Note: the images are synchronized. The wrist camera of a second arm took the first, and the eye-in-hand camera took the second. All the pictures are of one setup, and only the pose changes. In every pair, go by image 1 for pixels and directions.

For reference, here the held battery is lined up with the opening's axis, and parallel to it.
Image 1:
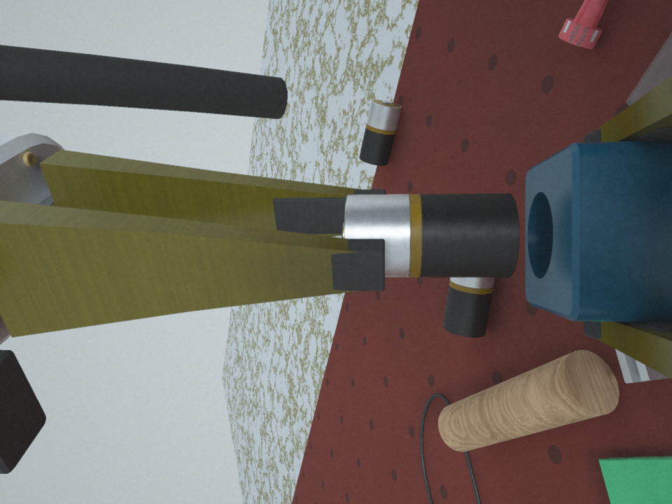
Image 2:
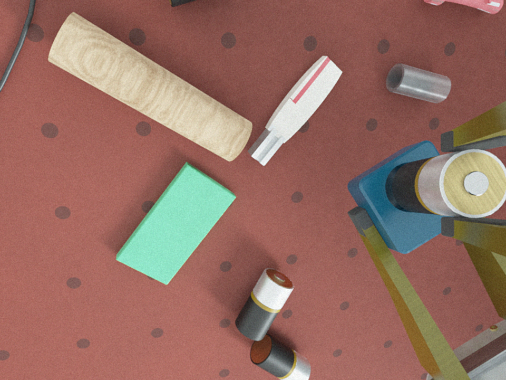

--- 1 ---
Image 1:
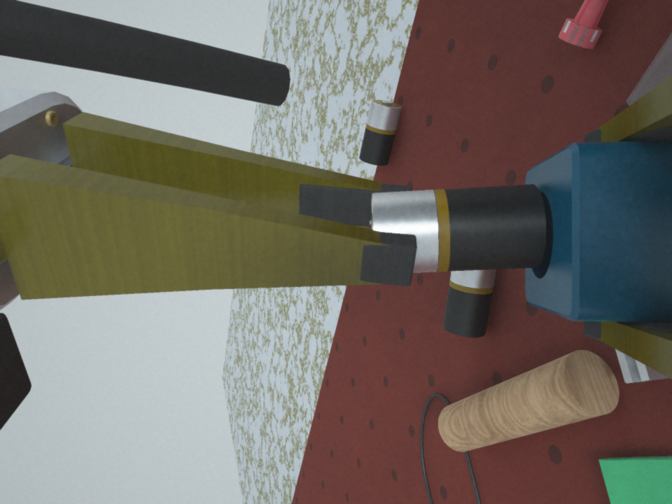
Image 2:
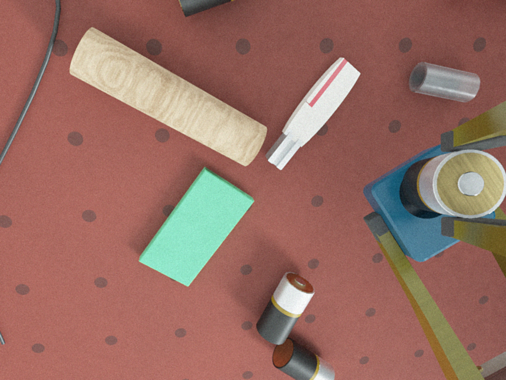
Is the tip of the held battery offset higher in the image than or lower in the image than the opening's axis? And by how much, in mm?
Higher, 3 mm
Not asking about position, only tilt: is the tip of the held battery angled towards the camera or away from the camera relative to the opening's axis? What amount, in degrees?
0°
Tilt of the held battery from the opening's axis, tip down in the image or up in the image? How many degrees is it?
Up, 3°

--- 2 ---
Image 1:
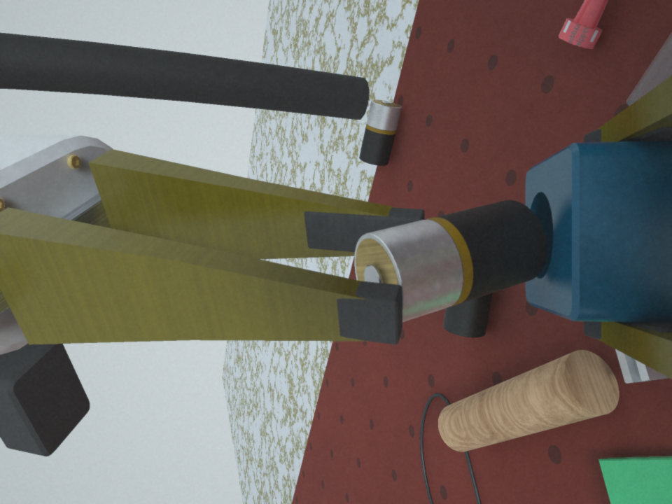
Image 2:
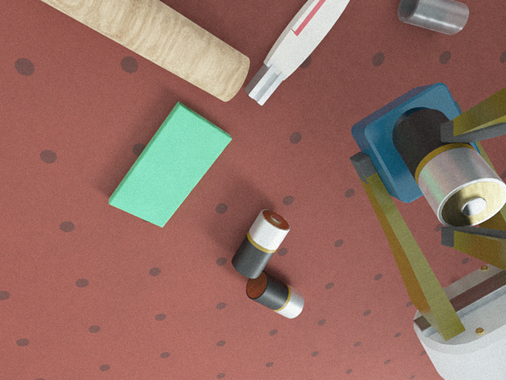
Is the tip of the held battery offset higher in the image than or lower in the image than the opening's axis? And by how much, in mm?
Lower, 2 mm
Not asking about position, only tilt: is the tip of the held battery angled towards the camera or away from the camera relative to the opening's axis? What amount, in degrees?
Away, 30°
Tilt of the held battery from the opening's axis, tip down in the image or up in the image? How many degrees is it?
Up, 12°

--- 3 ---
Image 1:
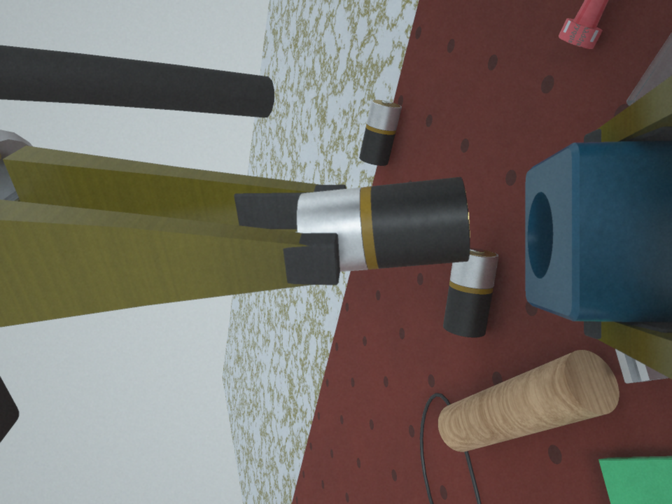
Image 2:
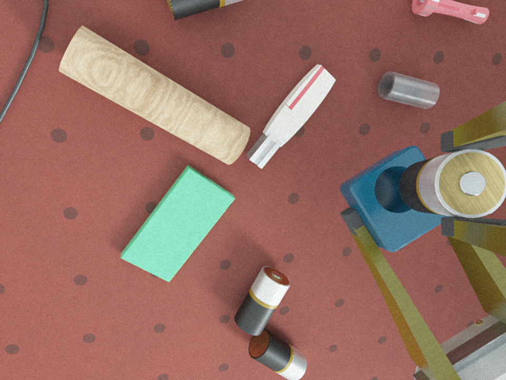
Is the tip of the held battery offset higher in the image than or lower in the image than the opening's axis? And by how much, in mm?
Higher, 5 mm
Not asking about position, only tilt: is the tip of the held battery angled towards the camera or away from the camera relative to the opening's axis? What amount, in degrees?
Towards, 3°
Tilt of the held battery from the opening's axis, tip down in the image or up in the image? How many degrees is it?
Up, 5°

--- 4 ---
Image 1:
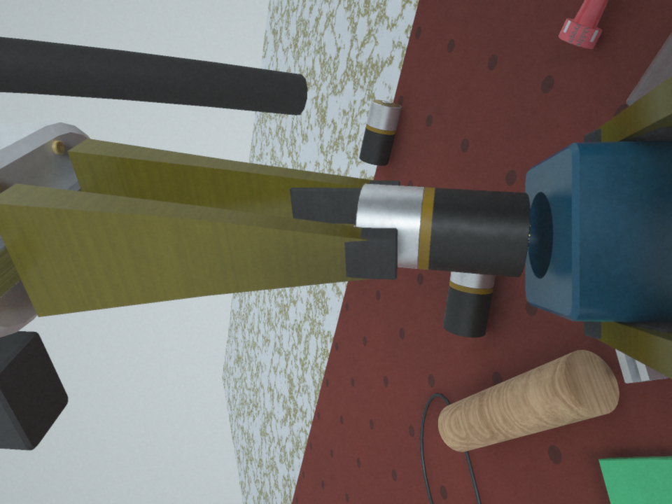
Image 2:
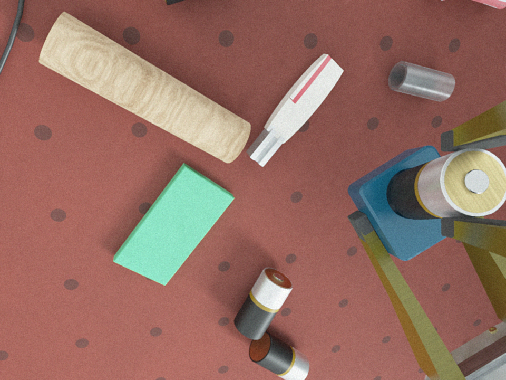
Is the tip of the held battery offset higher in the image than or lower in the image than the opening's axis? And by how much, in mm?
0 mm
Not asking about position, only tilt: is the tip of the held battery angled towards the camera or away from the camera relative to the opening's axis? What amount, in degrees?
Towards, 6°
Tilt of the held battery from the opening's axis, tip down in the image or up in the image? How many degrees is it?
Down, 4°

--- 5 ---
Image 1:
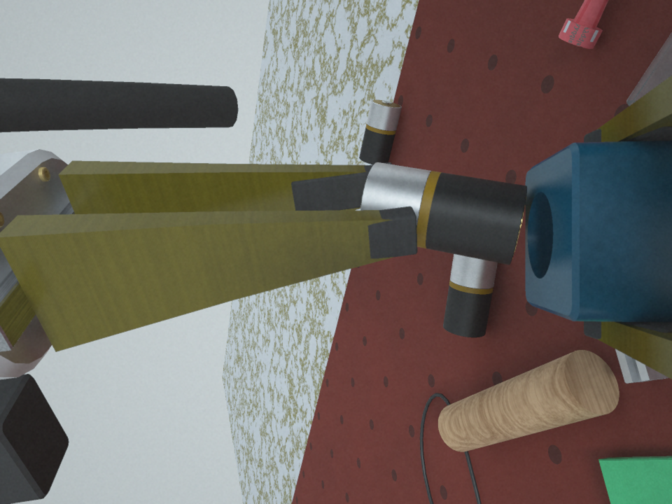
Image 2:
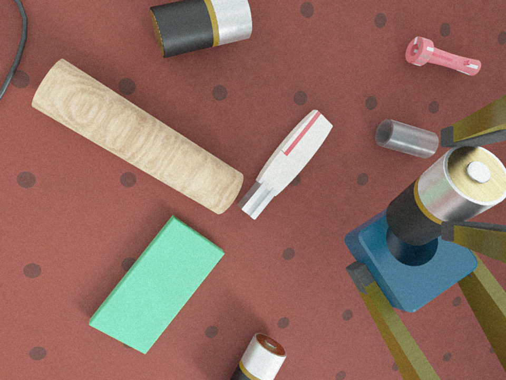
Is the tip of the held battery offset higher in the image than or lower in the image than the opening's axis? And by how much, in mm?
Higher, 3 mm
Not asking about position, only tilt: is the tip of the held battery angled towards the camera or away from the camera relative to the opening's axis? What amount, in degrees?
Towards, 11°
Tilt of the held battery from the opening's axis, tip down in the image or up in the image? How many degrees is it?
Down, 11°
